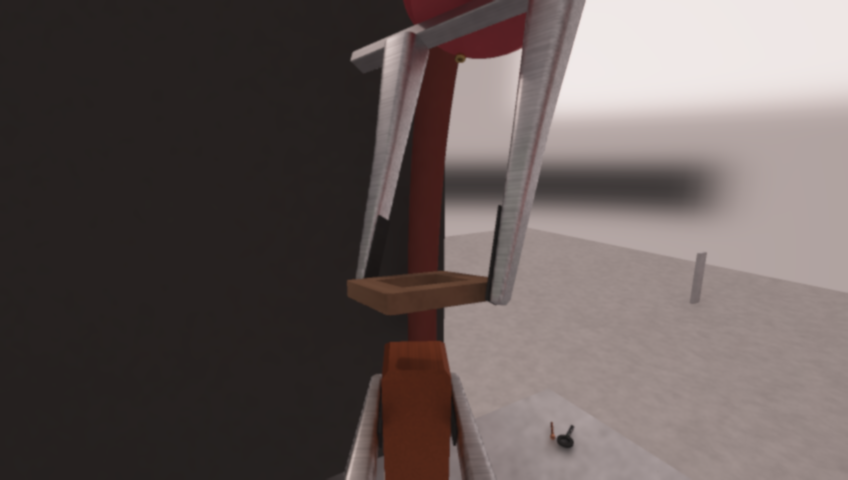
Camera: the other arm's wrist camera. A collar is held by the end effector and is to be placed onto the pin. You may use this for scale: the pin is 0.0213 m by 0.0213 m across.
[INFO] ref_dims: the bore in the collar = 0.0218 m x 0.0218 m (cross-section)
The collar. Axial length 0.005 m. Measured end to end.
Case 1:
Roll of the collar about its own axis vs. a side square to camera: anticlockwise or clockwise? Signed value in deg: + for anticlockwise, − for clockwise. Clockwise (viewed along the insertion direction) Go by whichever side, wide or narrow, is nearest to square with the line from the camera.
+26
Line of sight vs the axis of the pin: 59°

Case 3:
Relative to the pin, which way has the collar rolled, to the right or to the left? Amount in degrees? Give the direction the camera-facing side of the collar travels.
24° right
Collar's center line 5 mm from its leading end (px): (421, 281)

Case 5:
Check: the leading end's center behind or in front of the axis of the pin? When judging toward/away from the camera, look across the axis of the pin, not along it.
In front

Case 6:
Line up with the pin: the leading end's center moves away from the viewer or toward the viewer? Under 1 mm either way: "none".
Away
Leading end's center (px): (421, 297)

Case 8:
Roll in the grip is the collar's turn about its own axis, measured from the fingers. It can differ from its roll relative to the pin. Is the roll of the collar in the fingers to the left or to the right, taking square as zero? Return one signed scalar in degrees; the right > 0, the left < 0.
-28
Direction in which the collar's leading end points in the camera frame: [0.05, 1.00, 0.03]
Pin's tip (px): (415, 354)

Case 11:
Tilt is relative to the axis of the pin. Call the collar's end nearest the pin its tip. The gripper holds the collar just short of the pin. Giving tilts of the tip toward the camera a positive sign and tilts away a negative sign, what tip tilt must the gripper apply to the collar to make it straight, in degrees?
-14°

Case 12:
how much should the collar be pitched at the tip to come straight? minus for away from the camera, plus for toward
-14°

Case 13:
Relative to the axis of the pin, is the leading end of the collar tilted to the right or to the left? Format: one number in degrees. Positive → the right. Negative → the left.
+3

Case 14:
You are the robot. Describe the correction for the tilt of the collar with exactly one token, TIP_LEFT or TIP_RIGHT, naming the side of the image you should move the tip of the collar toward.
TIP_LEFT
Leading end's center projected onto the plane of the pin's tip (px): (421, 360)
